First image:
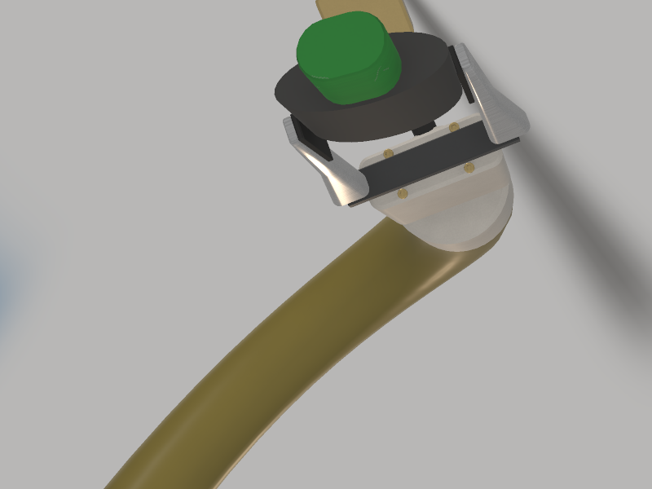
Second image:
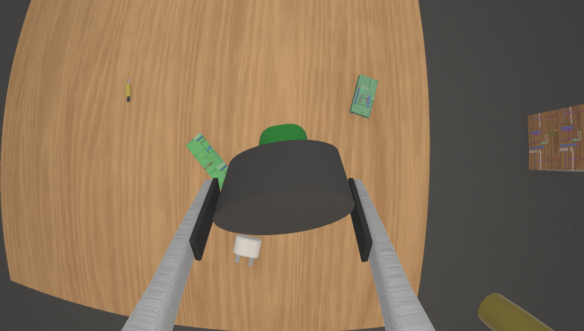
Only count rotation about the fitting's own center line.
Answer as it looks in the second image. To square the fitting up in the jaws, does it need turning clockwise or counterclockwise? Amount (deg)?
clockwise, 8 deg
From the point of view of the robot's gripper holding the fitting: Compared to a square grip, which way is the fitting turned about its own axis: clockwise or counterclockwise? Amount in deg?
counterclockwise, 8 deg
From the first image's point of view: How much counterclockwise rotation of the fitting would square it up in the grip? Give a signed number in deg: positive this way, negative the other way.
8
